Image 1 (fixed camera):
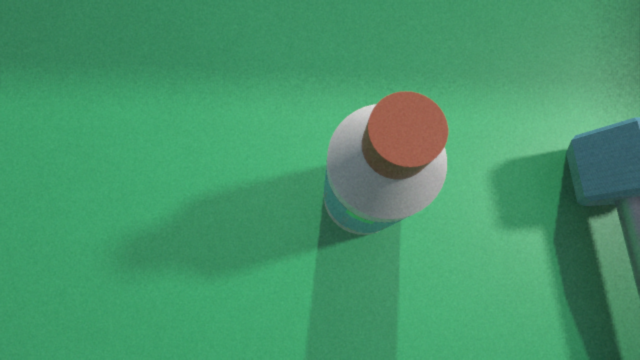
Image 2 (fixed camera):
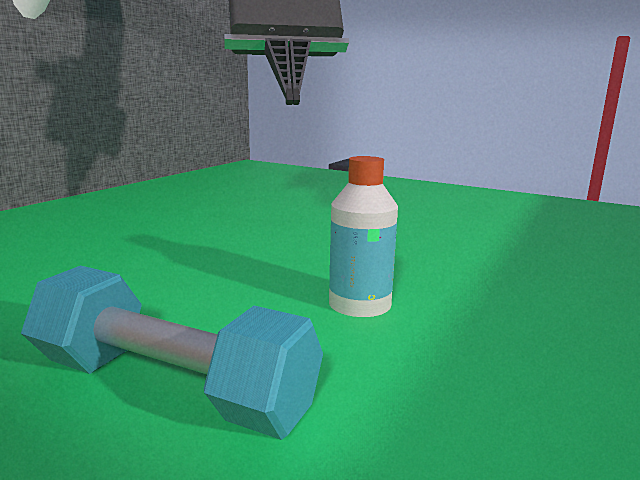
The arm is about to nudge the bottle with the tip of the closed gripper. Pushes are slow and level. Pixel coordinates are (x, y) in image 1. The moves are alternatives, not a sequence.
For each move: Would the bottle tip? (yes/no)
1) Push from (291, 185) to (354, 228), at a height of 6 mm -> no
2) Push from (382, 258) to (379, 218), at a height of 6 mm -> no
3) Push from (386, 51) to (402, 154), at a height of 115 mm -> yes
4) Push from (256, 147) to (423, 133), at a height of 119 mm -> yes
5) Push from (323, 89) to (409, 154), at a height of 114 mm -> yes
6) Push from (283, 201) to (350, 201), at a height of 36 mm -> no
